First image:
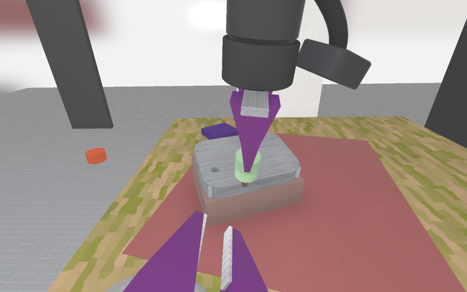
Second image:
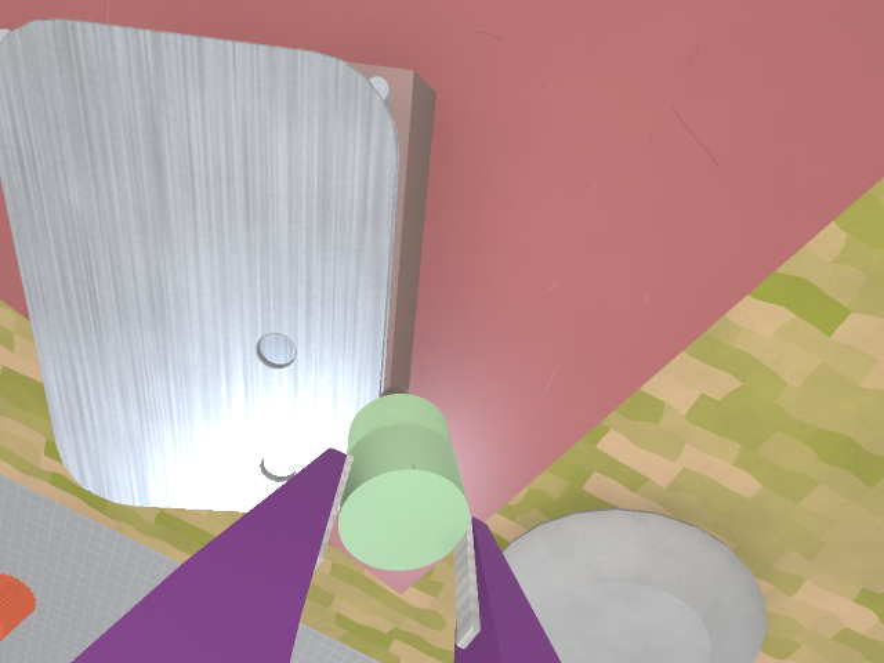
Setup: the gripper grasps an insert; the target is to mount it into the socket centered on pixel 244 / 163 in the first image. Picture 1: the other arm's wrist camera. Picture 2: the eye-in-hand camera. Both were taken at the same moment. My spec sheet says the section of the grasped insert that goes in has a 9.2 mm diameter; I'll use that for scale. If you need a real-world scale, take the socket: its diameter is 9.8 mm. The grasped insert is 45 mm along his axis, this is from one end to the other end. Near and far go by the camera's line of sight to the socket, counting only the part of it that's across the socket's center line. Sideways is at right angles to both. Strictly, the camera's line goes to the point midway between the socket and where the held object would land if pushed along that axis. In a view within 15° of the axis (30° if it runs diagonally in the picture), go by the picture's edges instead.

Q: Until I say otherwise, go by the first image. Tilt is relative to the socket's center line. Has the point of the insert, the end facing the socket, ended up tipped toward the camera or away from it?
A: Away from it

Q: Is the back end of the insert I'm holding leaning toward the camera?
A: Yes.

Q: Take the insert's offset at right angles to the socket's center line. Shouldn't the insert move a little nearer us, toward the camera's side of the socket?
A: No

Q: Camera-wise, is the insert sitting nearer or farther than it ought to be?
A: nearer

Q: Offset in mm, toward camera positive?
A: 34.2 mm

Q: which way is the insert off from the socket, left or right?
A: right

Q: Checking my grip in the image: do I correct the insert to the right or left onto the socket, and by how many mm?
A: Left, 3.4 mm
